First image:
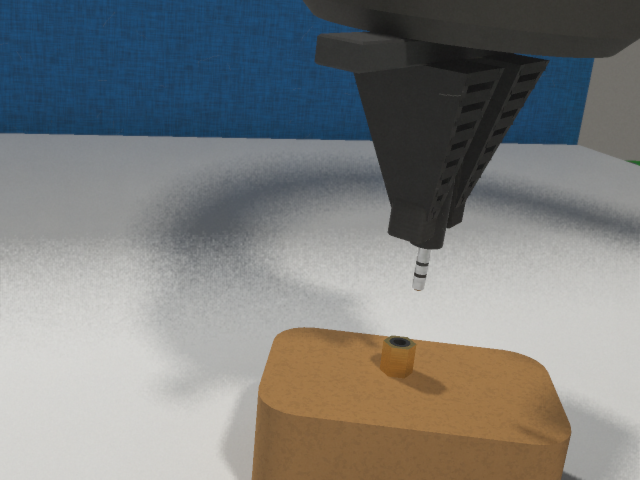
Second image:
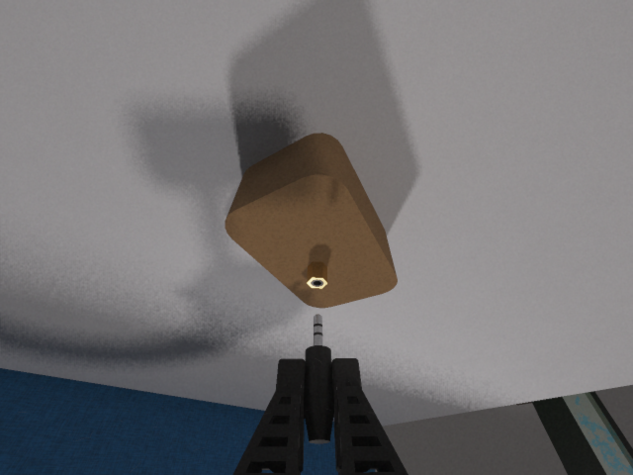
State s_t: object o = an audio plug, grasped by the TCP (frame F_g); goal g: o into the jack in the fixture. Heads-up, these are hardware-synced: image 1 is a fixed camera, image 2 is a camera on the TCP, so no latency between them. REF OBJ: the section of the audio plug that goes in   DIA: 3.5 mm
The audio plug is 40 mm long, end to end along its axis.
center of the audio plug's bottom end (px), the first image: [417, 289]
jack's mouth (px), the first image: [399, 342]
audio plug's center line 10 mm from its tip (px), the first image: [423, 256]
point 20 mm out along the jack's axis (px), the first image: [408, 278]
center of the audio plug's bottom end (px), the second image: [317, 315]
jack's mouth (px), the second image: [317, 283]
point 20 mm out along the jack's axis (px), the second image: [316, 324]
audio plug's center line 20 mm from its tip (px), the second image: [318, 368]
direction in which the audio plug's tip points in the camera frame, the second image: [0.00, -0.68, 0.74]
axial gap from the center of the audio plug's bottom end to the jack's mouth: 17.9 mm
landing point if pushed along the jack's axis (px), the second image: [318, 278]
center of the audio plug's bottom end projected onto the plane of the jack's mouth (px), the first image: [409, 346]
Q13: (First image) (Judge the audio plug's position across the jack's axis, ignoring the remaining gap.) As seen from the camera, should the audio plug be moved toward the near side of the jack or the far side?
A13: far
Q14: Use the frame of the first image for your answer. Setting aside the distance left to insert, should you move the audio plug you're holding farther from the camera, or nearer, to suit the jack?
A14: Farther
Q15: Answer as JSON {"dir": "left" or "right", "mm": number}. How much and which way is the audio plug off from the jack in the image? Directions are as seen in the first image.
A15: {"dir": "right", "mm": 2.9}
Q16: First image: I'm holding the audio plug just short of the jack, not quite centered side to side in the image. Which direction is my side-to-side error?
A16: Rightward.
